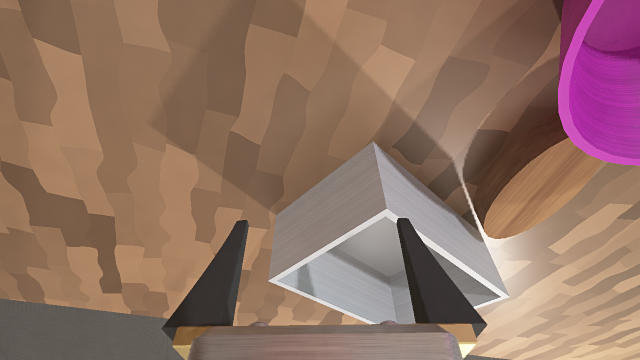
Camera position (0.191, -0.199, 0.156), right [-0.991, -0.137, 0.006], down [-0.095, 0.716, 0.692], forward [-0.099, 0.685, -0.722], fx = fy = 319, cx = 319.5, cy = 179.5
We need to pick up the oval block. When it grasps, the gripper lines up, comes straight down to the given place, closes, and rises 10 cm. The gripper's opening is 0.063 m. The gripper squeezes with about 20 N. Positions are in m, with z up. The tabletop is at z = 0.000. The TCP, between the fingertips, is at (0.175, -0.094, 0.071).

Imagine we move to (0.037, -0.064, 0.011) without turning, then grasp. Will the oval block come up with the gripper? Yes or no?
Yes

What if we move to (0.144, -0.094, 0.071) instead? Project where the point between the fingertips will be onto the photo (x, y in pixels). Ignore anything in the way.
(393, 227)

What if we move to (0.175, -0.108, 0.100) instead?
(329, 266)

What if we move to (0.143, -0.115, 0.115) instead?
(446, 307)
